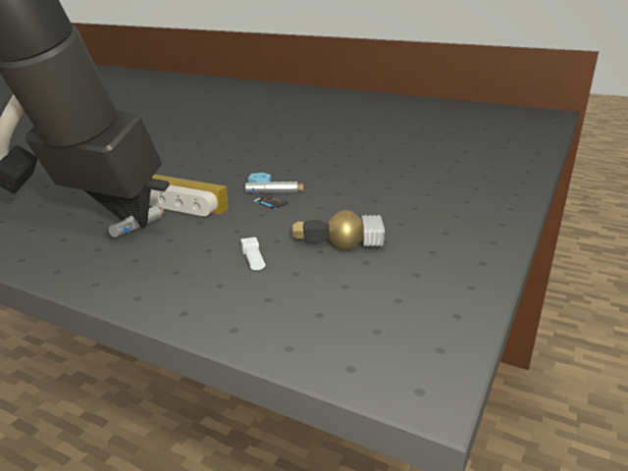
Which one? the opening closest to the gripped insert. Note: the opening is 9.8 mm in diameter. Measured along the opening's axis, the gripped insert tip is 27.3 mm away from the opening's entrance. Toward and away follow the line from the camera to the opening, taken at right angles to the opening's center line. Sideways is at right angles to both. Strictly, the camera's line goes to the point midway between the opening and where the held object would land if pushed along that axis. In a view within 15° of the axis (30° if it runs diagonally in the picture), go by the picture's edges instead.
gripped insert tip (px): [160, 210]
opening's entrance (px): [179, 202]
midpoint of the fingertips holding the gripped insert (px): [137, 224]
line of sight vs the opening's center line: 43 deg
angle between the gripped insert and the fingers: 62 deg
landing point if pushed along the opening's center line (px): [175, 202]
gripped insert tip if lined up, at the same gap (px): [163, 211]
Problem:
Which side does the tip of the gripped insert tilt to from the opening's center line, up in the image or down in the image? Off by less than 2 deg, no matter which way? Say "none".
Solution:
down
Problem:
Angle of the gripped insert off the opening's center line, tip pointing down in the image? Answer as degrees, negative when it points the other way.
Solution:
5
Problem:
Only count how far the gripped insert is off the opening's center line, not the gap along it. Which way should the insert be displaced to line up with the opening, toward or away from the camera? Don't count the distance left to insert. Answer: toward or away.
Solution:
toward
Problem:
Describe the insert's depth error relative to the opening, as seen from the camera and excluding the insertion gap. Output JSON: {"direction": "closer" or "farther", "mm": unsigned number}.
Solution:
{"direction": "farther", "mm": 4}
